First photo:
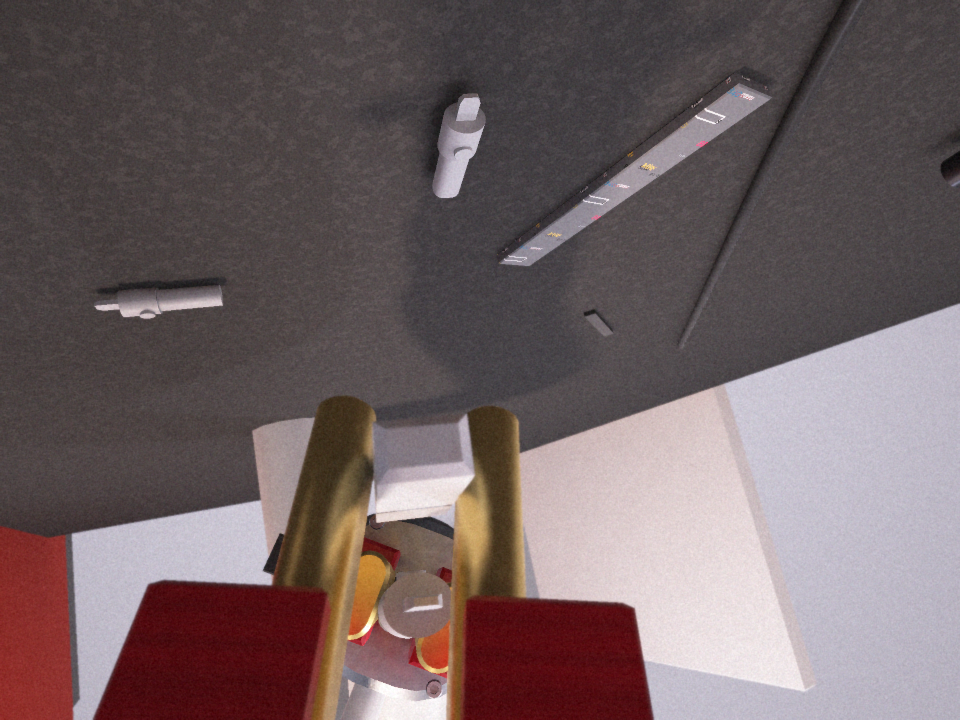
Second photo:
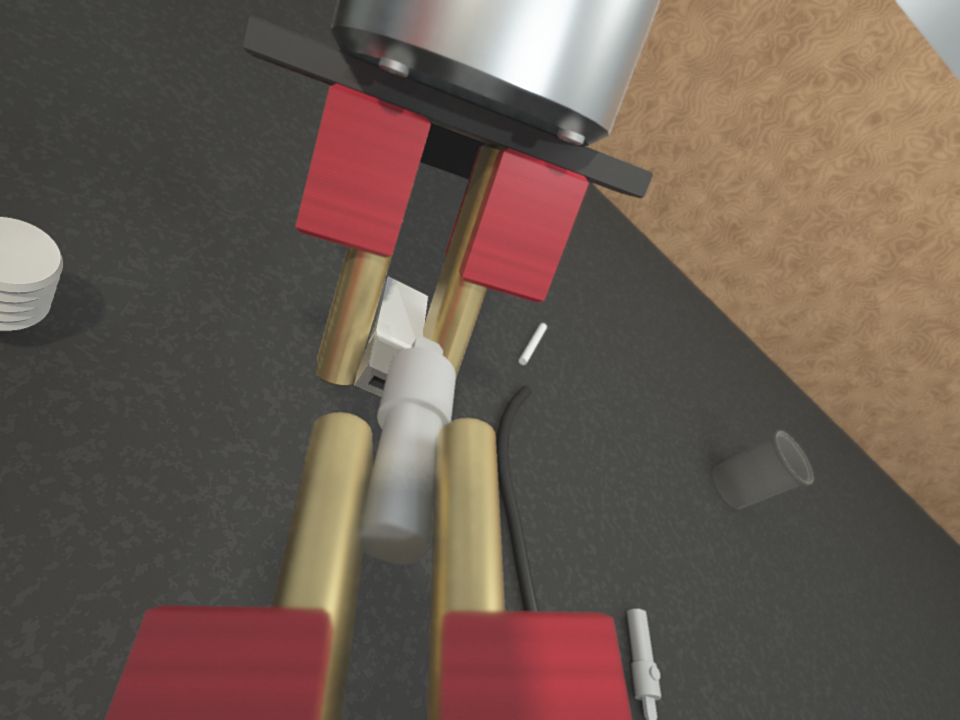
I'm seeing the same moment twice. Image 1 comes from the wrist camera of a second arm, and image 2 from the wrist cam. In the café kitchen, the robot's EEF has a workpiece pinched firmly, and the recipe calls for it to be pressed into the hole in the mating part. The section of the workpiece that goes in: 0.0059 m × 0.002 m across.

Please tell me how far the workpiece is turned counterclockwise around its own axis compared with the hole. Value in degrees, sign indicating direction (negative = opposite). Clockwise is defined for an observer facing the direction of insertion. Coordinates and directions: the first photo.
2
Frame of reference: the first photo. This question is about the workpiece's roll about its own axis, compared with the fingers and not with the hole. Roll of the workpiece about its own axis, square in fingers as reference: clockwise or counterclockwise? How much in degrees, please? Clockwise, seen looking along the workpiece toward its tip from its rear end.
Clockwise, 25°
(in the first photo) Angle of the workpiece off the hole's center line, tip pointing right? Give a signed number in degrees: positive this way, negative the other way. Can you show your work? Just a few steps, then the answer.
Tip at (426, 601)
30 mm back along its center line: (406, 609)
If it were straight, that would be at (415, 602)
The difference has a component of 8.5 px left
At about 4.84 px/mm, that's 8.5 / 4.84 = 1.8 mm
Its rear end leans asin(1.8 / 30) = 3° that way, so its tip points right
Answer: 3
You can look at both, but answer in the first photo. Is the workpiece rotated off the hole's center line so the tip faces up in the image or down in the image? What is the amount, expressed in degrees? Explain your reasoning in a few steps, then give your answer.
Tip at (426, 601)
30 mm back along its center line: (406, 609)
If it were straight, that would be at (415, 602)
The difference has a component of 6.8 px down in the image
At about 5.21 px/mm, that's 6.8 / 5.21 = 1.3 mm
Its rear end leans asin(1.3 / 30) = 2° that way, so its tip points up in the image
Answer: Up, 2°
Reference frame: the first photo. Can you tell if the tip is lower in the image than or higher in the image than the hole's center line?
Lower
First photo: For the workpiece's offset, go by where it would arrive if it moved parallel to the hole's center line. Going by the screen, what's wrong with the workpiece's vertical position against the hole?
It's low
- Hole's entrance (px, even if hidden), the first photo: (409, 496)
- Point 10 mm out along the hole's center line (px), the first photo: (406, 505)
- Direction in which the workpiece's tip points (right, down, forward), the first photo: [0.21, -0.41, -0.89]
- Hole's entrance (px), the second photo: (385, 386)
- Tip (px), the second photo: (428, 342)
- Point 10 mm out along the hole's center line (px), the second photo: (379, 419)
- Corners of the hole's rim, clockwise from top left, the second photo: (374, 375), (402, 388), (396, 396), (368, 384)
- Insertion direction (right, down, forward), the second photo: [0.00, -0.66, 0.76]
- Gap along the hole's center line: 1.6 mm
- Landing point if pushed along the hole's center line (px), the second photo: (429, 337)
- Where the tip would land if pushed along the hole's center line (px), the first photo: (427, 601)
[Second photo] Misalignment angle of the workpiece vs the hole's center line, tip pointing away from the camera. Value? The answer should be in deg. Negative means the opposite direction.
3
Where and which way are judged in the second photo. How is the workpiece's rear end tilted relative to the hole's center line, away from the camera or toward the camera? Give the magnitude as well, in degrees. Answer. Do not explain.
Toward, 3°
